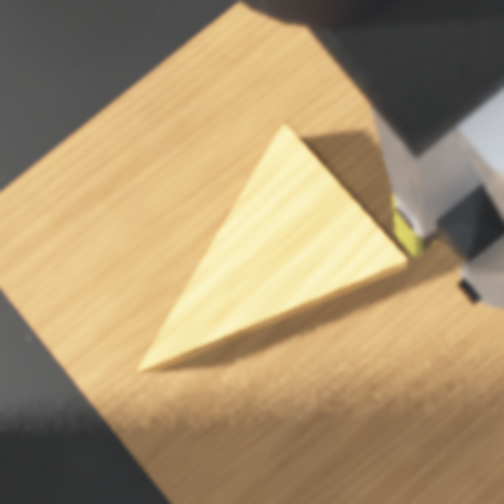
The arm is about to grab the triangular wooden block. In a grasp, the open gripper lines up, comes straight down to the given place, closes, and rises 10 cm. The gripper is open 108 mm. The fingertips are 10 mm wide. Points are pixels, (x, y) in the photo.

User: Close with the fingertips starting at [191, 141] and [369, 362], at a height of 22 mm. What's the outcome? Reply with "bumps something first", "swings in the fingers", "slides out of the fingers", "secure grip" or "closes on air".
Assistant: secure grip
